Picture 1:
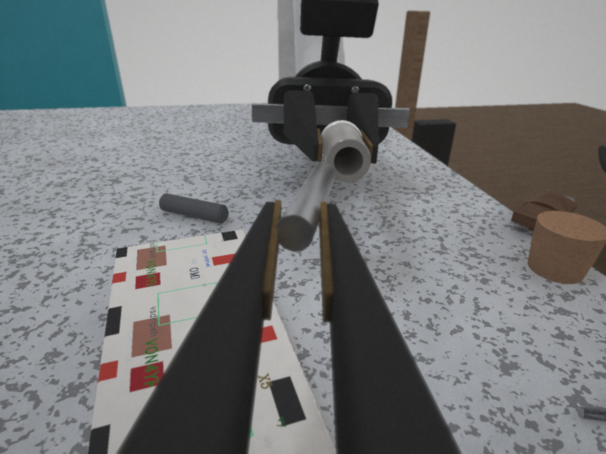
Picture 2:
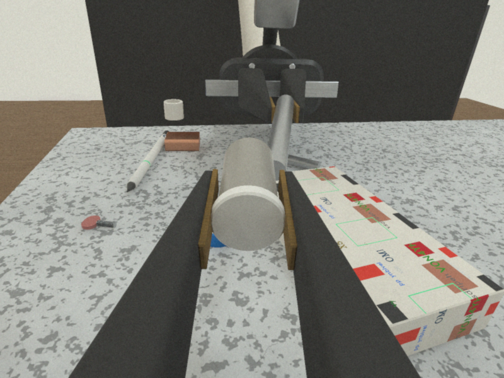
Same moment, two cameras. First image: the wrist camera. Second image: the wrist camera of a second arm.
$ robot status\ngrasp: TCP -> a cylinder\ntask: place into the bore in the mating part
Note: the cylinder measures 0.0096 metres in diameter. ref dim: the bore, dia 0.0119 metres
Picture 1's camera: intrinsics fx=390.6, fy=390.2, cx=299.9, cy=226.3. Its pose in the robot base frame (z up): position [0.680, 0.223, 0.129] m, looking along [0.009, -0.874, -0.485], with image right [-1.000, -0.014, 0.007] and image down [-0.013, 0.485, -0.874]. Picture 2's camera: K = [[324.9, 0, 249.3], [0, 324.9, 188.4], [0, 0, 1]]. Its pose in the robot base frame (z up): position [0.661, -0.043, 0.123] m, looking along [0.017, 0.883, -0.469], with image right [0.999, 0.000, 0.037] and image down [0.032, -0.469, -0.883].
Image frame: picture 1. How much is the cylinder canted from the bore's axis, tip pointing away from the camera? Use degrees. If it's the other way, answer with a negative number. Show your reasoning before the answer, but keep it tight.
Tip at (323, 174)
50 mm back along its center line: (305, 210)
If it were straight, that would be at (330, 221)
The difference has a component of 16.5 px towards the camera
At about 3.18 px/mm, that's 16.5 / 3.18 = 5.2 mm
Its rear end leans asin(5.2 / 50) = 6° that way, so its tip points away from the camera
Answer: 6

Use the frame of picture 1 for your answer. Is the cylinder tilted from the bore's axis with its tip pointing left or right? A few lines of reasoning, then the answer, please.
Tip at (323, 174)
50 mm back along its center line: (305, 210)
If it were straight, that would be at (330, 221)
The difference has a component of 20.9 px left
At about 3.42 px/mm, that's 20.9 / 3.42 = 6.1 mm
Its rear end leans asin(6.1 / 50) = 7° that way, so its tip points right
Answer: Right

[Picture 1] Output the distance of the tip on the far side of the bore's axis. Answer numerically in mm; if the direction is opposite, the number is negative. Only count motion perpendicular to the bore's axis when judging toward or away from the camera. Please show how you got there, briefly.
Picture 1: tip at (323, 174), bore at (348, 161)
Picture 2: tip at (273, 170), bore at (248, 159)
Let g be the gap along the axis, d the offset away from picture 1's camera, and s the offset to the right in picture 1
s ≈ -11.0 mm
In picture 1 it looks 0.8 mm out along the axis: 0.27 g + 0.96 d + 0.12 s = 0.8
In picture 2 it looks -4.4 mm out along the axis: 0.47 g - 0.84 d + 0.28 s = -4.4
Solving: g = 0.8 mm, d = 2.0 mm
Answer: 2.0
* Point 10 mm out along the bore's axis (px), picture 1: (351, 167)
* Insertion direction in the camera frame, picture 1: [0.01, -0.40, 0.92]
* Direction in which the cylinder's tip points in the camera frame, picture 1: [0.16, -0.34, 0.93]
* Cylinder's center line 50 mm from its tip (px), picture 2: (283, 117)
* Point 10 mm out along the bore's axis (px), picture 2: (248, 147)
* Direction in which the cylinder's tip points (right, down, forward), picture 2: [-0.15, 0.59, -0.79]
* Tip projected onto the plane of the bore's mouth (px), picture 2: (274, 172)
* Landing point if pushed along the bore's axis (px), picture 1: (323, 173)

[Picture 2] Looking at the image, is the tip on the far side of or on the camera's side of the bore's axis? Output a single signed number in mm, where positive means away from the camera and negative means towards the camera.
6.2

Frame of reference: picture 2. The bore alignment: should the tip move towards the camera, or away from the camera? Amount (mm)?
Towards, 6.2 mm
